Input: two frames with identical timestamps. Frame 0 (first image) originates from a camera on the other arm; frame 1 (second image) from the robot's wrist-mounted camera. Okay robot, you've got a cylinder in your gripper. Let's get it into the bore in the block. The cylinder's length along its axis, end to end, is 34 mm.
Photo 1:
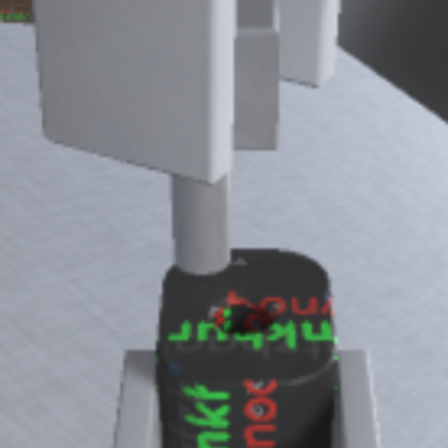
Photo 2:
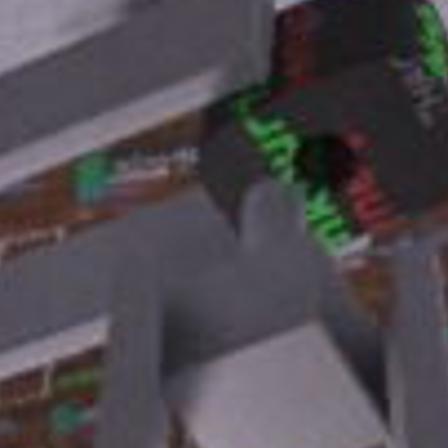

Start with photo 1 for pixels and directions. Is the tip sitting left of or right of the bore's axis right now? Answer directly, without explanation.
Left

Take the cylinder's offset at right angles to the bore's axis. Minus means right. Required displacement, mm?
-5 mm

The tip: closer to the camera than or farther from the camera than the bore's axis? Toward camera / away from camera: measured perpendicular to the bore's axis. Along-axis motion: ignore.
Closer

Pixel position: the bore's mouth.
[242, 315]

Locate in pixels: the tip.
[202, 258]

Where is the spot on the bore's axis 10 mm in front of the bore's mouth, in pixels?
[242, 252]

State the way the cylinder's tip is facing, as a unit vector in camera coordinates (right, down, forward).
[0.00, 0.82, 0.57]

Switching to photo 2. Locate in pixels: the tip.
[274, 204]

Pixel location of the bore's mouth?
[324, 163]

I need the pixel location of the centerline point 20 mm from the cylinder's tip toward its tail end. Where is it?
[274, 320]

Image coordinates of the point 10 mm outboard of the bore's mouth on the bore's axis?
[327, 213]

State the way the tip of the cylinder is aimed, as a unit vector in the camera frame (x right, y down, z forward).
[0.00, -0.60, 0.80]

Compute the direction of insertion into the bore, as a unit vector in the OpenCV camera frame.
[0.00, -0.60, 0.80]

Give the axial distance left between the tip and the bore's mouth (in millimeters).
12

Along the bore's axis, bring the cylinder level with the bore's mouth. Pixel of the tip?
[274, 146]

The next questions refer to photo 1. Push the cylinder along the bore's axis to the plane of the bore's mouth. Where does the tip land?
[204, 333]
